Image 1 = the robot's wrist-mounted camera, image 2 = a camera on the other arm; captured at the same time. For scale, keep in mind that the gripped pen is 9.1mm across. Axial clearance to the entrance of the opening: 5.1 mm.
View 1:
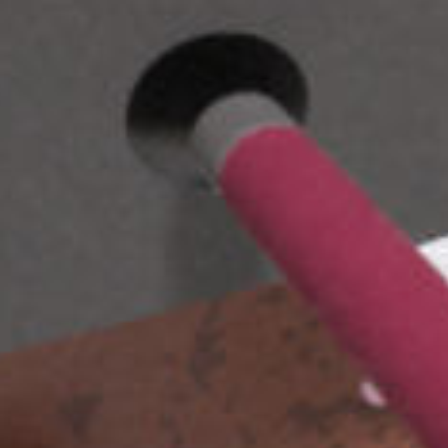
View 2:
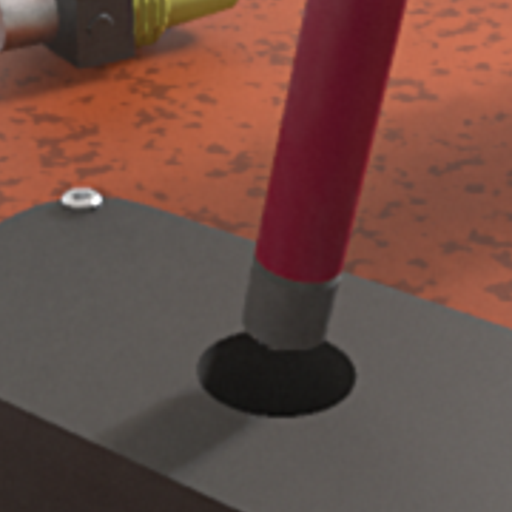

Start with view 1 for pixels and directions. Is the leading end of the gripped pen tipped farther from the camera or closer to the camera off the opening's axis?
farther

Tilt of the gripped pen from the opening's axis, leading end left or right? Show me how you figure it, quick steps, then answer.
Leading end at (236, 134)
30 mm back along its center line: (362, 276)
If it were straight, that would be at (312, 311)
The difference has a component of 59.1 px right
At about 13.37 px/mm, that's 59.1 / 13.37 = 4.4 mm
Its back end leans asin(4.4 / 30) = 8° that way, so its leading end points left
=> left
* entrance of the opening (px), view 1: (219, 111)
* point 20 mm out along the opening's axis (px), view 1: (264, 216)
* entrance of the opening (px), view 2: (276, 371)
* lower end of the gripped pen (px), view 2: (282, 332)
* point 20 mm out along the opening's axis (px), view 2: (282, 202)
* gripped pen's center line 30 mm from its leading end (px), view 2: (341, 68)
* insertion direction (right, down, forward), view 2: [0.00, 0.90, 0.44]
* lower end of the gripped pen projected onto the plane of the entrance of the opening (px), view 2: (280, 373)
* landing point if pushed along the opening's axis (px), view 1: (225, 110)

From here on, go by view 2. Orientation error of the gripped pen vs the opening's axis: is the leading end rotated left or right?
left
